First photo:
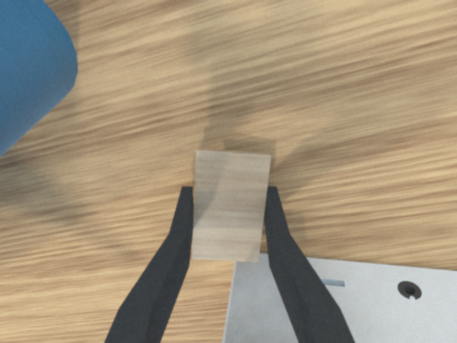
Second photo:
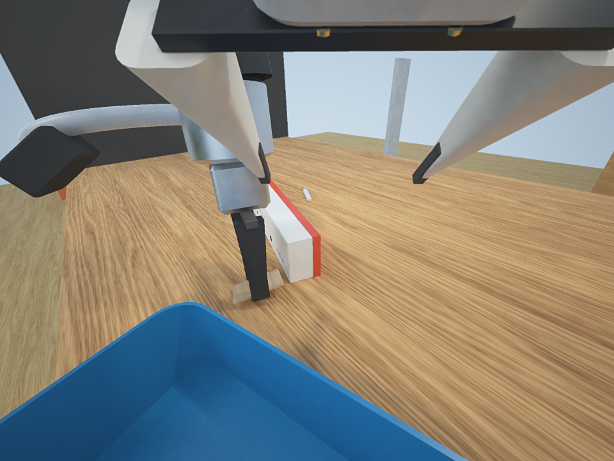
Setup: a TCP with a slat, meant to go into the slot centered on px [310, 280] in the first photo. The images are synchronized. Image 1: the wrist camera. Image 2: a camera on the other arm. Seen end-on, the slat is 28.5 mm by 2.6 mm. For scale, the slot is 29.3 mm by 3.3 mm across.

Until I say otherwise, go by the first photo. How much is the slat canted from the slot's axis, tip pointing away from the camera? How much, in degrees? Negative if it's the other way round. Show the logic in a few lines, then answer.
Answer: Tip at (225, 259)
50 mm back along its center line: (233, 151)
If it were straight, that would be at (223, 163)
The difference has a component of 15.2 px farther from the camera
At about 1.52 px/mm, that's 15.2 / 1.52 = 10.0 mm
Its back end leans asin(10.0 / 50) = 12° that way, so its tip points closer to the camera
Final answer: -12

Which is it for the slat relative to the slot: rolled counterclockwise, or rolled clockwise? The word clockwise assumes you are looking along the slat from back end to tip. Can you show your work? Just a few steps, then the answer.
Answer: Across its tip, its midline runs from (192, 257) to (258, 260)
Matched to the slot, that would run from (192, 254) to (258, 263)
So it's rolled about 7° counterclockwise
Final answer: Counterclockwise
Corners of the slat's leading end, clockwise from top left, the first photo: (192, 255), (257, 258), (258, 262), (192, 259)
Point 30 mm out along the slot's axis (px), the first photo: (318, 230)
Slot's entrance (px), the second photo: (279, 255)
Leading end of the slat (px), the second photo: (280, 276)
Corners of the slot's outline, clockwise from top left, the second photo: (276, 247), (283, 260), (283, 263), (276, 249)
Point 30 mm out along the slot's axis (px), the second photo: (254, 261)
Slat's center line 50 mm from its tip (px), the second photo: (233, 295)
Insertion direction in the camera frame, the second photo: [0.93, -0.21, 0.31]
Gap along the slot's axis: 9.9 mm
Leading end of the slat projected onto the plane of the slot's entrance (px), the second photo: (290, 273)
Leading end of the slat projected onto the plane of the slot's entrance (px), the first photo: (225, 274)
